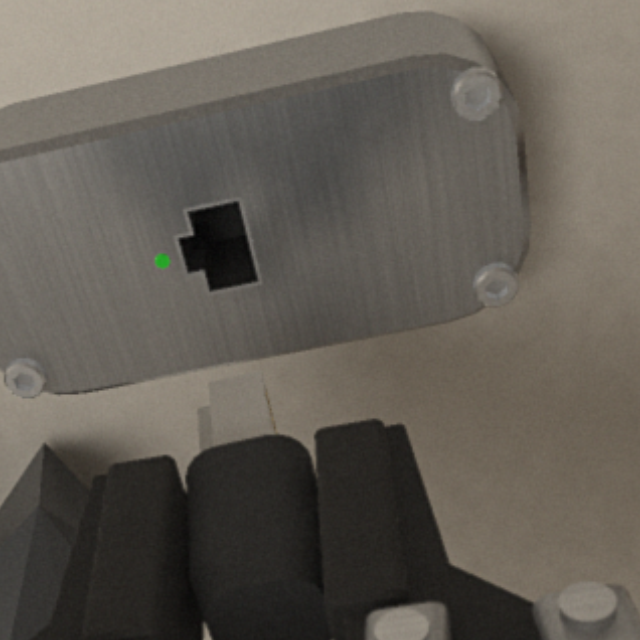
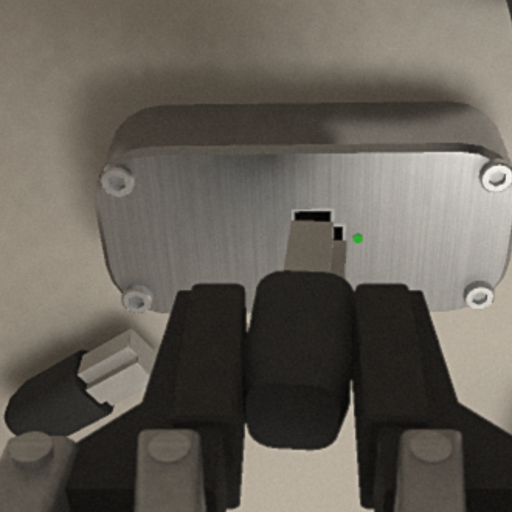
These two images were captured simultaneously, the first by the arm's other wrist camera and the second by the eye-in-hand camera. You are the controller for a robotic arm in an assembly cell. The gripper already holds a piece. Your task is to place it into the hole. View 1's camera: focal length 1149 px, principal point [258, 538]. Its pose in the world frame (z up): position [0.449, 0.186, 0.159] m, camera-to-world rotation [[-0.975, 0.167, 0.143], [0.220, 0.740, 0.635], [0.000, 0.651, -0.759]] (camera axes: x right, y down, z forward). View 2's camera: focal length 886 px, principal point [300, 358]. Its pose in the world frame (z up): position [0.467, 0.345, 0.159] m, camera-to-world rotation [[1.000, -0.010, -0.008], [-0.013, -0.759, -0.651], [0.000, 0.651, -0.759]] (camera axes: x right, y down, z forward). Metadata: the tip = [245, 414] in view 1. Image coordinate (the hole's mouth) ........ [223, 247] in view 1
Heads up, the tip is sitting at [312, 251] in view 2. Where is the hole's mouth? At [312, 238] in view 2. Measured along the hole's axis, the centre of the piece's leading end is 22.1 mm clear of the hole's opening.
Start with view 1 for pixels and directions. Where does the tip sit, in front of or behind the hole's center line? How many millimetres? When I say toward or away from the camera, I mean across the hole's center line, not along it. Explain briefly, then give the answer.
View 1: tip at [245, 414], hole at [223, 247]
View 2: tip at [312, 251], hole at [312, 238]
Let g be the gap along the axis, d the offset away from view 1's camera, and s the offset to the right in view 1
s ≈ 3.4 mm
In view 1 it looks 19.9 mm out along the axis: 0.45 g + 0.89 d - 0.02 s = 19.9
In view 2 it looks 2.1 mm out along the axis: 0.54 g - 0.81 d - 0.23 s = 2.1
Solving: g = 22.2 mm, d = 11.2 mm
Answer: Behind, 11.2 mm
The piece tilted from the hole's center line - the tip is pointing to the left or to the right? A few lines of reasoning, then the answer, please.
Tip at [245, 414]
30 mm back along its center line: [263, 573]
If it were straight, that would be at [242, 577]
The difference has a component of 21.2 px to the right
At about 9.57 px/mm, that's 21.2 / 9.57 = 2.2 mm
Its rear end leans asin(2.2 / 30) = 4° that way, so its tip points to the left
Answer: Left
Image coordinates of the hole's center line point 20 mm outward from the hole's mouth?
[219, 324]
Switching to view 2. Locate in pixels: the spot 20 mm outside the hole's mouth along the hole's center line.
[314, 302]
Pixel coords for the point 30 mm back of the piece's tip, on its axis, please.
[297, 376]
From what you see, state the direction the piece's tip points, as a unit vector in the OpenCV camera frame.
[0.08, -0.65, 0.76]
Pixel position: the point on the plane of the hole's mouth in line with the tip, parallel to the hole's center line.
[310, 182]
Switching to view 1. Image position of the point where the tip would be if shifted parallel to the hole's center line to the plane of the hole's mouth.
[246, 323]
